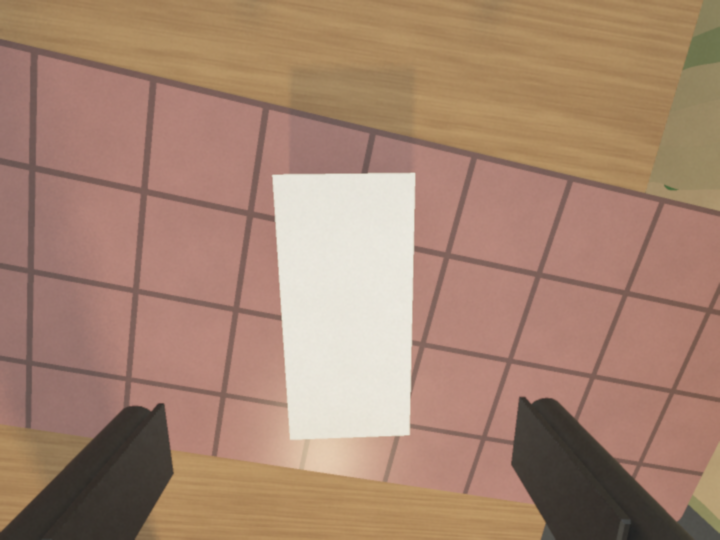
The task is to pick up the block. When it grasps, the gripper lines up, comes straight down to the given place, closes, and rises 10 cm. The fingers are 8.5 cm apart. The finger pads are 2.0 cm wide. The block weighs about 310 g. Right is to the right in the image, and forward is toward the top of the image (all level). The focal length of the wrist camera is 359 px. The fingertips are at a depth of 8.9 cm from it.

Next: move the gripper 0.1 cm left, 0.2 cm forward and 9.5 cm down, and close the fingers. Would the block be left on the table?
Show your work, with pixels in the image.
Open fingertips: (258, 304) and (427, 303)
Their height above the table: 2.8 cm
Way in: clear.
The fingers overlap it by 1.8 cm from their tips.
Width at the pads: 5.9 cm
Once gripped, the pads press on it head-on.
Weight: about 310 g
Center of mass: (347, 301), 0.1 cm horizontally from the middle of where it's gripped
The pads can hold that.
Answer: No

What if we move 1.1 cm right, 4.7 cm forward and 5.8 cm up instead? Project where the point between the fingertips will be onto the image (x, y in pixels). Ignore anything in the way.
(525, 407)

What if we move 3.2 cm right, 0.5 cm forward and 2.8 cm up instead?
(529, 510)

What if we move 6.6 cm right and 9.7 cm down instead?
(473, 304)

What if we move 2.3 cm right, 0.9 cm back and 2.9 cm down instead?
(414, 397)
